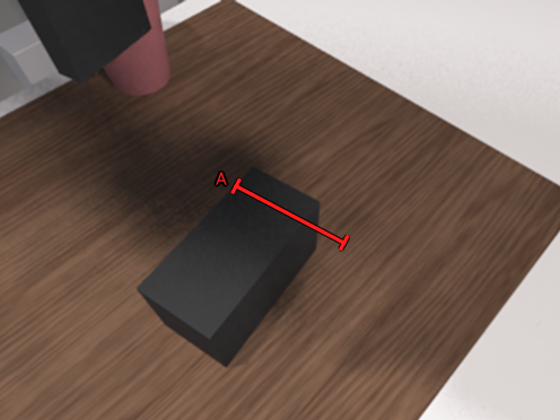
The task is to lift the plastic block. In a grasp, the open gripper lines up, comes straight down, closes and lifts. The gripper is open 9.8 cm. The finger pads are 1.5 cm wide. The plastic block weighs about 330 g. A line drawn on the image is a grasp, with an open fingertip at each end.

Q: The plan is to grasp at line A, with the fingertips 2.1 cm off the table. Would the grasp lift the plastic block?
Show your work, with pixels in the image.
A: Open fingertips: [236, 186] and [344, 242]
Way in: clear.
The fingers overlap it by 3.8 cm from their tips.
Width at the pads: 5.4 cm
Once gripped, the pads press on it head-on.
Weight: about 330 g
Center of mass: [239, 265], 5.6 cm horizontally from the middle of where it's gripped
The pads can hold that.
Answer: Yes
